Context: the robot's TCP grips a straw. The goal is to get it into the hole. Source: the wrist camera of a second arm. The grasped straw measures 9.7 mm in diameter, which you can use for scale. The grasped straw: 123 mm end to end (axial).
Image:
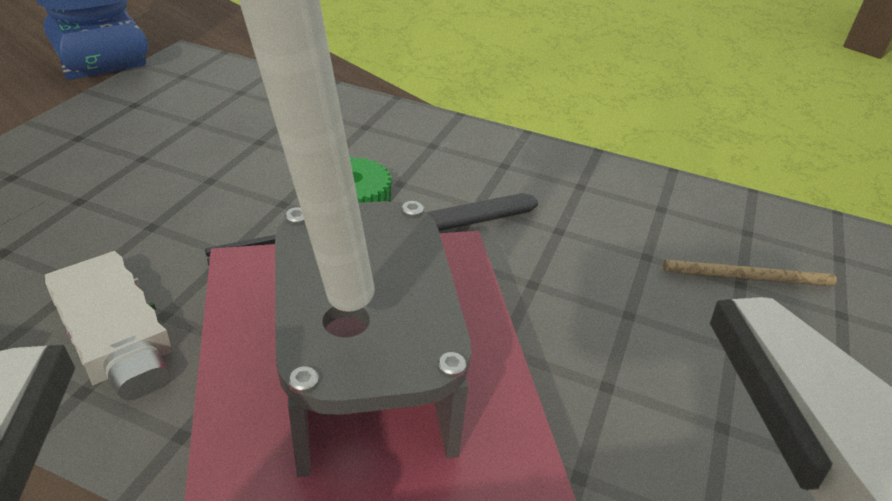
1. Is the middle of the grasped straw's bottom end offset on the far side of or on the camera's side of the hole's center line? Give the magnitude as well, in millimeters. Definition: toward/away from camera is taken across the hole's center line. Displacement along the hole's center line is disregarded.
3.7 mm to the camera's side
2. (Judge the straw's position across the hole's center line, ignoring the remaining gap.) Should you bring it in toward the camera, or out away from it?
Out away from it
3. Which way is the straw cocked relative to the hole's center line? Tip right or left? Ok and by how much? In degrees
7° right
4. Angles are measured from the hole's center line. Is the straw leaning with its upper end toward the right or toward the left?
Its upper end is leaning toward the left.
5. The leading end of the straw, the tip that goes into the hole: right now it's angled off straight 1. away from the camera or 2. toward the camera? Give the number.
1
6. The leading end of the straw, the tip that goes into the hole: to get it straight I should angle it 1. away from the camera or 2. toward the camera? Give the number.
2
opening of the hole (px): x=346, y=320
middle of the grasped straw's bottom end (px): x=350, y=290
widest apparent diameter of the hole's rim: 48 px
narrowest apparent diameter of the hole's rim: 34 px
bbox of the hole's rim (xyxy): [322, 303, 369, 337]
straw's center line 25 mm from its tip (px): x=331, y=213
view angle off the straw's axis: 34°
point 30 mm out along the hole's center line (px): x=342, y=210
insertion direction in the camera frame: [-0.06, 0.77, 0.64]
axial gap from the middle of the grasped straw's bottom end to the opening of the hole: 12.2 mm
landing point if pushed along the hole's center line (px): x=351, y=332
